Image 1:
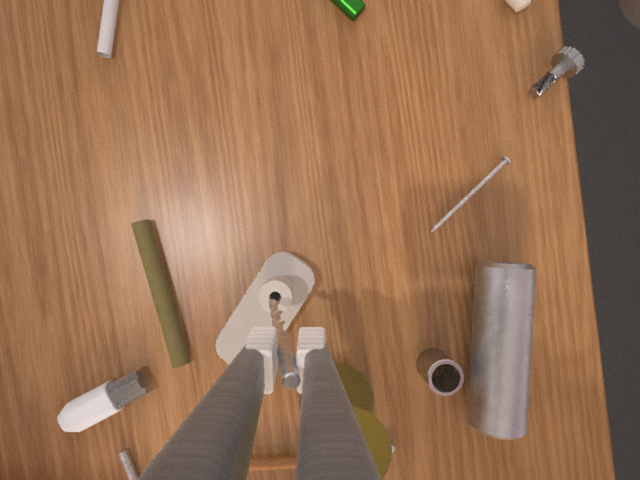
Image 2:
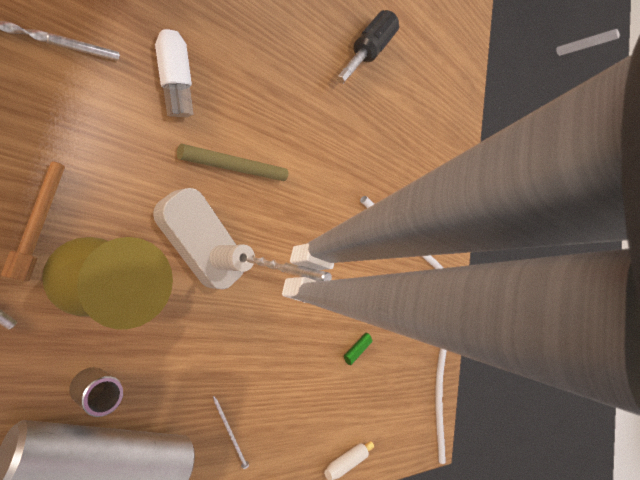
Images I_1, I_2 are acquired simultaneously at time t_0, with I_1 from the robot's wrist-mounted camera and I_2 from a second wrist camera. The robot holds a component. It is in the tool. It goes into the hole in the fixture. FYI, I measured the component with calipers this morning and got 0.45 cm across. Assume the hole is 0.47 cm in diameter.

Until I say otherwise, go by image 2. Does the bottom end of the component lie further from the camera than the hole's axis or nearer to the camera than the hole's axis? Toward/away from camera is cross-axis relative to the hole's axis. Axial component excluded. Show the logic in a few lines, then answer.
Leading end at (249, 258), hole at (243, 258)
Gap along the axis ≈ 6.9 mm
Pushed straight in, it lands at (242, 257)
Its miss has a component of 1.6 px nearer to the camera
Scale that way ≈ 1.66 px/mm
Offset = 1.6 / 1.66 = 1.0 mm
Final answer: nearer
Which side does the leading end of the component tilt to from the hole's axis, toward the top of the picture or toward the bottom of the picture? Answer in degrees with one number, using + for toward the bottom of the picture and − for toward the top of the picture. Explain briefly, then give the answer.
Leading end at (249, 258)
50 mm back along its center line: (303, 272)
If it were straight, that would be at (319, 260)
The difference has a component of 11.9 px toward the bottom of the picture
At about 2.47 px/mm, that's 11.9 / 2.47 = 4.8 mm
Its tail end leans asin(4.8 / 50) = 6° that way, so its leading end points toward the top of the picture
Final answer: -6
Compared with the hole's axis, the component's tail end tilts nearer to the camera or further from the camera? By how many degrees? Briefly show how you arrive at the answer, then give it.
If it were straight, the component would be seen about 35° from end-on
It's seen about 26° from end-on
Its tail end leans 35 - 26 = 9° nearer to the camera, so its leading end points further from the camera
Final answer: 9° nearer
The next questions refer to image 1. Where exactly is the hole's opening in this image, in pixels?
(275, 297)
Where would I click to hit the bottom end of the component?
(274, 302)
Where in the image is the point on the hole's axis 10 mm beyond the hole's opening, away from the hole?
(273, 301)
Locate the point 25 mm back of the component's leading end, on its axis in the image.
(278, 323)
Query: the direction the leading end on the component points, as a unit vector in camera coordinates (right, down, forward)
[-0.17, -0.15, 0.97]
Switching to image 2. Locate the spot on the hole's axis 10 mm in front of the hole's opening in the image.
(255, 258)
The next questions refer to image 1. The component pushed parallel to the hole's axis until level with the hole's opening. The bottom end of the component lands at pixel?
(275, 299)
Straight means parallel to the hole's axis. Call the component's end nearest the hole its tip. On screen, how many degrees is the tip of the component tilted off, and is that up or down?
8°, up
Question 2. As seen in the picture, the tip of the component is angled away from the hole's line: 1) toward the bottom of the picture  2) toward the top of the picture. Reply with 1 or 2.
2
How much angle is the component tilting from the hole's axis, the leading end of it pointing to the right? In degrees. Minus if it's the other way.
-8
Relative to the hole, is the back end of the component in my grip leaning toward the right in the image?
Yes
